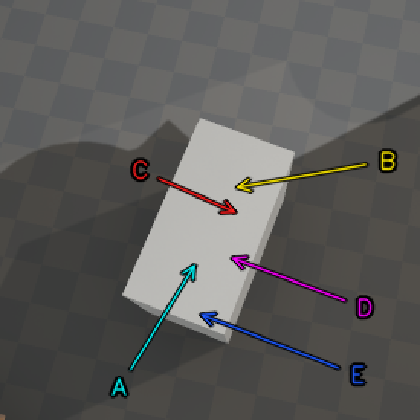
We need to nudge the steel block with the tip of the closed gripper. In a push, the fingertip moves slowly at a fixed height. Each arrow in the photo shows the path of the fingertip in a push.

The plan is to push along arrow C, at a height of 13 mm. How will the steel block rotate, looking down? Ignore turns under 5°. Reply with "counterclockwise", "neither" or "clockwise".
clockwise
